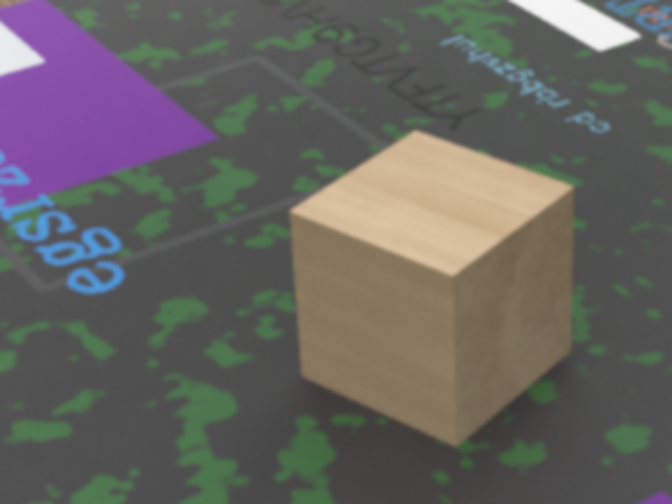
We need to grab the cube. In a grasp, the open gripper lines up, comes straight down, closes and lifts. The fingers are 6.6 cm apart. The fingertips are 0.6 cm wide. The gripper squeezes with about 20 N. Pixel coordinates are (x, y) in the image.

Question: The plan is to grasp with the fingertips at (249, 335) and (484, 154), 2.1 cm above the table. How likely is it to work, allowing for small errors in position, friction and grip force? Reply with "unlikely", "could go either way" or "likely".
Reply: likely
